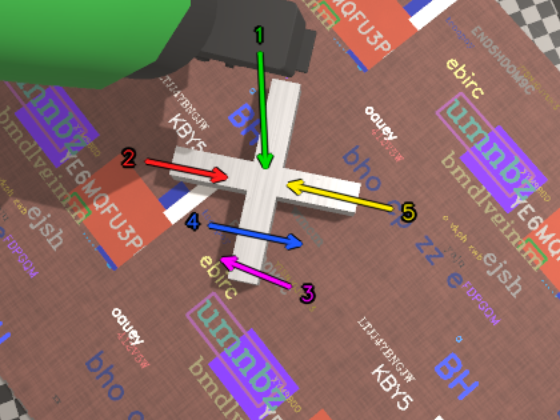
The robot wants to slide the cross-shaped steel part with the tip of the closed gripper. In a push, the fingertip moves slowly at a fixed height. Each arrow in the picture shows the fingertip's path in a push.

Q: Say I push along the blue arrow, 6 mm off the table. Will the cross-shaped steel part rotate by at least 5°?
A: Yes
